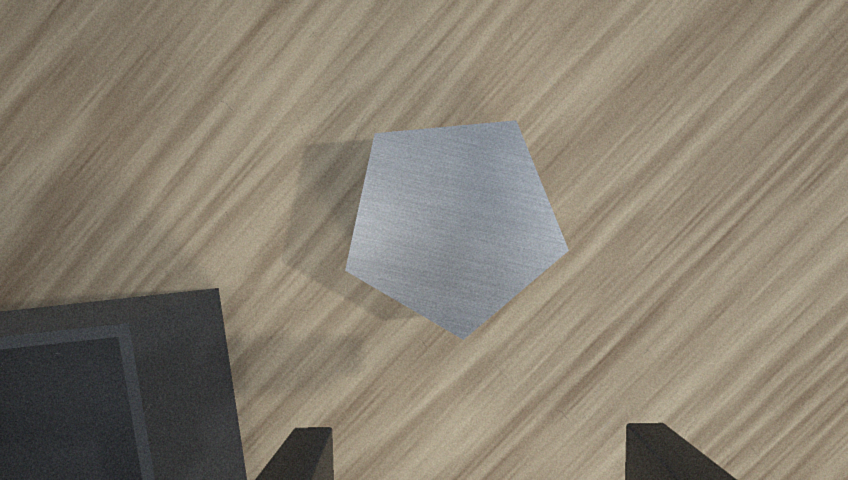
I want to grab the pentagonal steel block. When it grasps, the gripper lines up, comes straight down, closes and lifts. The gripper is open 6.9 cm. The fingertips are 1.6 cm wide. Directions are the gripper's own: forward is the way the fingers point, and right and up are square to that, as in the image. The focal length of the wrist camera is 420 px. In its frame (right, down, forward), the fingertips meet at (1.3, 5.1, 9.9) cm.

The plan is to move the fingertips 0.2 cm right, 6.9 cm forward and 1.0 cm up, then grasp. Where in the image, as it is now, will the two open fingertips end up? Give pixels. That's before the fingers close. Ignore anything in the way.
(374, 332) and (548, 330)

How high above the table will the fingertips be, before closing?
2.4 cm

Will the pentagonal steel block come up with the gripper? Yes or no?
No
